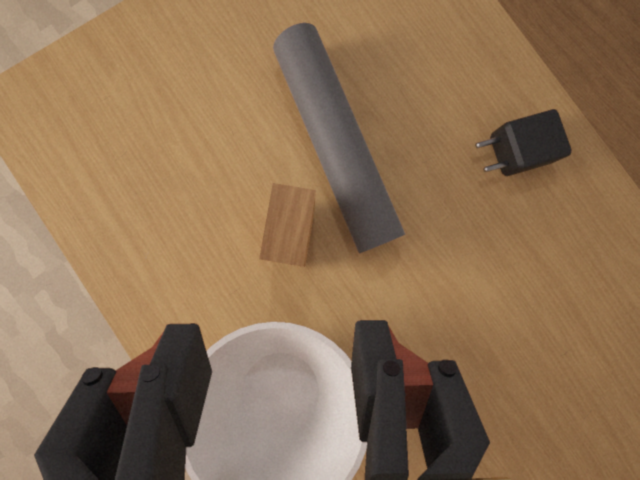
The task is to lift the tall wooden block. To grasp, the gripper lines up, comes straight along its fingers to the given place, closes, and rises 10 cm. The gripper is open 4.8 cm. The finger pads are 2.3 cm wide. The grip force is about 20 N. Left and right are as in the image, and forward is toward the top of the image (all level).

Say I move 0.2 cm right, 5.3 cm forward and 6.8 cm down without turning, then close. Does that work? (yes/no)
yes

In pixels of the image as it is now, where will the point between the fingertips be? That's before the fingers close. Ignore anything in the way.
(295, 218)

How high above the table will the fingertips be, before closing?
7.5 cm
